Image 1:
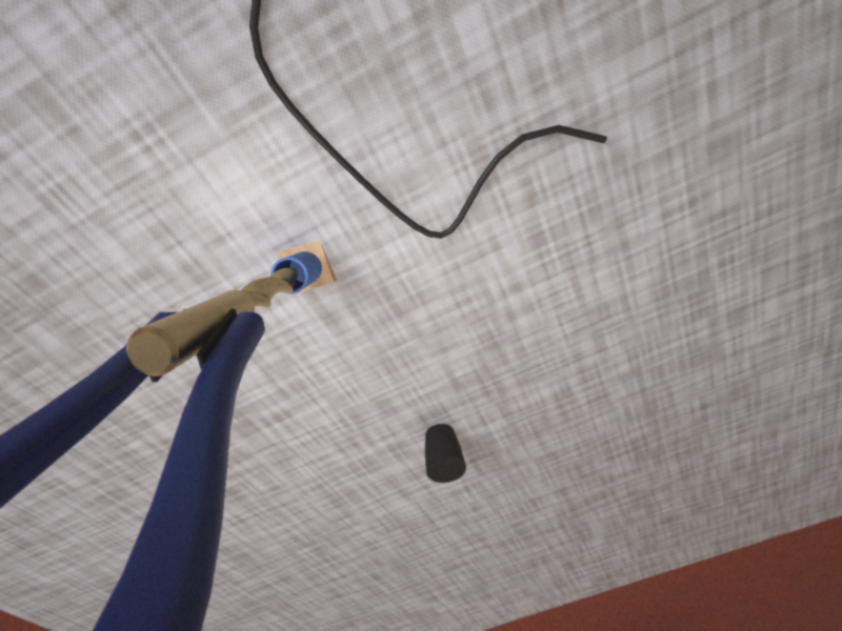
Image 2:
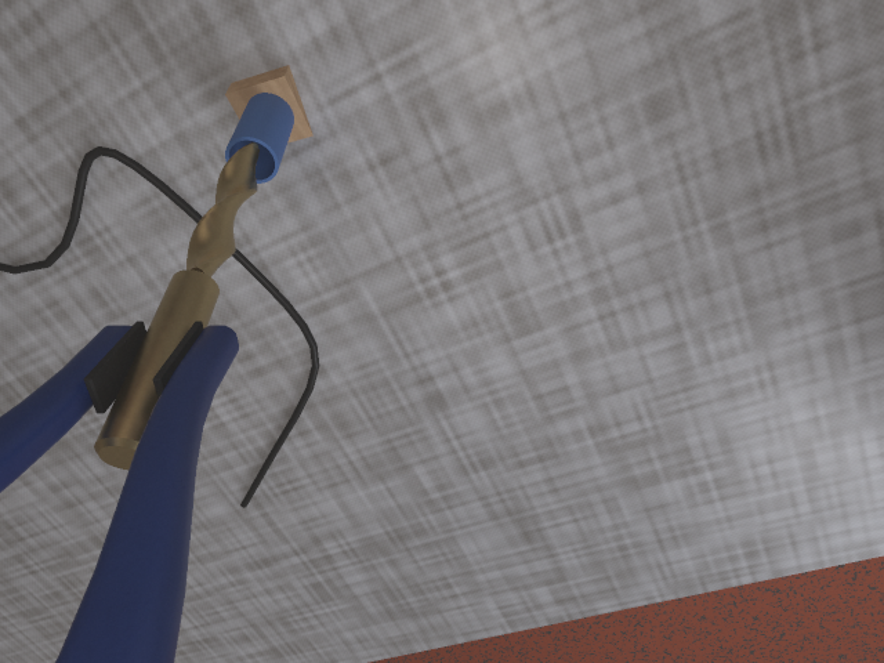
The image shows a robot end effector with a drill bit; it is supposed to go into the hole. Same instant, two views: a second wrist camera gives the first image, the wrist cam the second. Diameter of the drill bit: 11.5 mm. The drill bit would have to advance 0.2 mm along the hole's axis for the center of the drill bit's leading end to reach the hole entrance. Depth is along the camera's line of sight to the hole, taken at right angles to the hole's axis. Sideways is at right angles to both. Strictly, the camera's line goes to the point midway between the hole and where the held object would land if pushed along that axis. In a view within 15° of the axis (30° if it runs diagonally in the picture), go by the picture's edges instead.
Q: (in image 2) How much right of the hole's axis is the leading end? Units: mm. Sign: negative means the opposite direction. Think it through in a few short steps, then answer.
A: Leading end at (249, 156), hole at (252, 160)
Gap along the axis ≈ 0.2 mm
Pushed straight in, it lands at (249, 156)
Its miss has a component of 3.8 px left
Scale that way ≈ 3.37 px/mm
Offset = 3.8 / 3.37 = 1.1 mm
Answer: -1.1
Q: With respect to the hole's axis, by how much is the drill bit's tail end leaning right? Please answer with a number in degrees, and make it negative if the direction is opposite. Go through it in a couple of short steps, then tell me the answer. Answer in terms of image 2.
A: Leading end at (249, 156)
50 mm back along its center line: (207, 258)
If it were straight, that would be at (207, 258)
The difference has a component of 0.0 px right
At about 4.15 px/mm, that's 0.0 / 4.15 = 0.0 mm
Its tail end leans asin(0.0 / 50) = 0° that way
Answer: 0
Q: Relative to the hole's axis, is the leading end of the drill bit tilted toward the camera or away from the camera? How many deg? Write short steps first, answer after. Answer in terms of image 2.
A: If it were straight, the drill bit would be seen about 35° from end-on
It's seen about 35° from end-on
Its tail end leans 35 - 35 = 0°
Answer: 0°
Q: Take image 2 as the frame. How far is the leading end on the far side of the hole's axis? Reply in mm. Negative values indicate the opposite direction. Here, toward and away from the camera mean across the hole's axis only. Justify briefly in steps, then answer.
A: Image 2: leading end at (249, 156), hole at (252, 160)
Image 1: leading end at (290, 279), hole at (289, 275)
Let g be the gap along the axis, d the offset away from image 2's camera, and s the offset to the right in image 2
s ≈ -1.1 mm
In image 2 it looks -0.9 mm out along the axis: 0.57 g + 0.82 d = -0.9
In image 1 it looks 0.4 mm out along the axis: 0.31 g - 0.8 d + 0.52 s = 0.4
Solving: g = 0.1 mm, d = -1.2 mm
Answer: -1.2
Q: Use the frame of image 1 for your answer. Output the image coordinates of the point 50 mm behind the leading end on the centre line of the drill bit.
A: (249, 300)
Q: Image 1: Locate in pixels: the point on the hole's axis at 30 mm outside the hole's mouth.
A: (267, 286)
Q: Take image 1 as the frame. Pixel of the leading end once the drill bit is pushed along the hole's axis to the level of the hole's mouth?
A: (290, 279)
